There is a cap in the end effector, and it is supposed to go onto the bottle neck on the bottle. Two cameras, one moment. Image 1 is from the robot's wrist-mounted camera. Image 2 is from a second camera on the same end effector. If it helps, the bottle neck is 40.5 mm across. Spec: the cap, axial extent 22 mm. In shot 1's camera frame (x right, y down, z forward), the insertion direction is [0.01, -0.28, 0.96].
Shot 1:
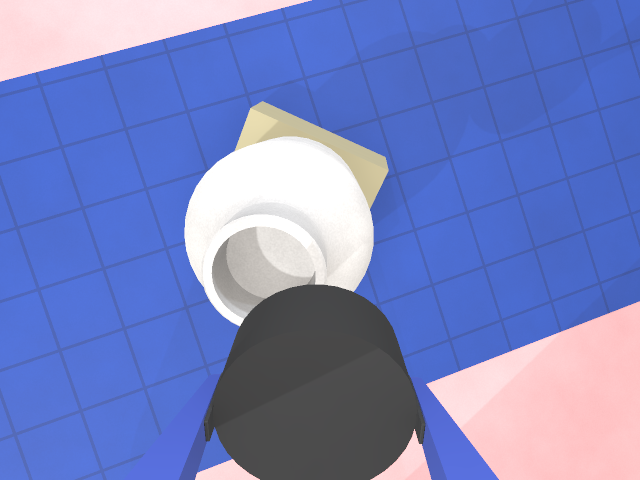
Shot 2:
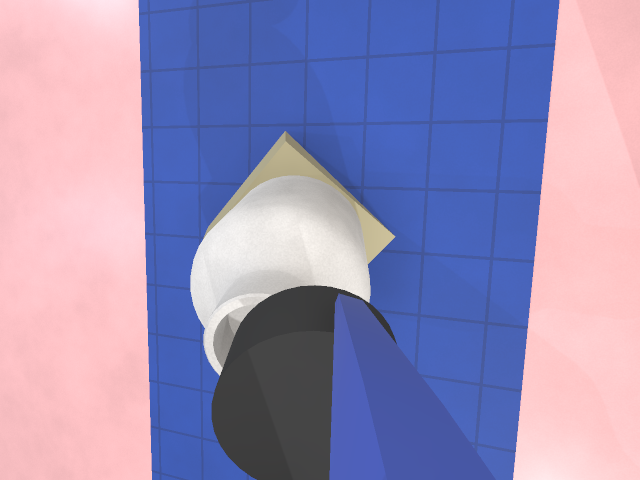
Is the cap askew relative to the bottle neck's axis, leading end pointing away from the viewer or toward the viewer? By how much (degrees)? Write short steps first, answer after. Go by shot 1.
If it were straight, the cap would be seen about 33° from end-on
It's seen about 36° from end-on
Its tail end leans 36 - 33 = 3° away from the viewer, so its leading end points toward the viewer
So: toward, 3 degrees
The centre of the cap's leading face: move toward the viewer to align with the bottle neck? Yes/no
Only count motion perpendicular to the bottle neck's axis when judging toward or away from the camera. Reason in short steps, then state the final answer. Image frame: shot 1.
Shot 1: leading end at (316, 358), bottle neck at (263, 276)
Shot 2: leading end at (314, 359), bottle neck at (261, 347)
Let g be the gap along the axis, d the offset away from shot 1's camera, and s the offset to the right in shot 1
s ≈ 20.0 mm
In shot 1 it looks 15.6 mm out along the axis: 0.4 g + 0.9 d - 0.18 s = 15.6
In shot 2 it looks -1.1 mm out along the axis: 0.59 g + 0.15 d - 0.79 s = -1.1
Solving: g = 22.0 mm, d = 11.6 mm
So: yes
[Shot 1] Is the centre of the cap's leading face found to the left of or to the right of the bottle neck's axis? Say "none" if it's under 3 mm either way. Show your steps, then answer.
Leading end at (316, 358), bottle neck at (263, 276)
Gap along the axis ≈ 21.9 mm
Pushed straight on, it lands at (317, 320)
Its miss has a component of 61.8 px to the right
Scale that way ≈ 3.09 px/mm
Offset = 61.8 / 3.09 = 20.0 mm
So: right
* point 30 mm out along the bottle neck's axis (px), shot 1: (244, 322)
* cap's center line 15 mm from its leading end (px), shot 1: (315, 397)
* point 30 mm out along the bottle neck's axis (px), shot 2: (239, 413)
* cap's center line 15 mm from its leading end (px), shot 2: (313, 398)
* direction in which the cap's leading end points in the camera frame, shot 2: [0.00, -0.33, 0.95]
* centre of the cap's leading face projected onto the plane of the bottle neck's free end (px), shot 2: (319, 318)
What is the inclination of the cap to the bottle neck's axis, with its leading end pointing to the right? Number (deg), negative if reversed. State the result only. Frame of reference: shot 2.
-3
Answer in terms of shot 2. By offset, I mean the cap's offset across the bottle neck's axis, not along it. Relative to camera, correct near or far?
Far
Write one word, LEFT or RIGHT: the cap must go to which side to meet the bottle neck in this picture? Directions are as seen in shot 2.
LEFT
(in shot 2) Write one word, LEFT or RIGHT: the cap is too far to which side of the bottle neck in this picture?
RIGHT
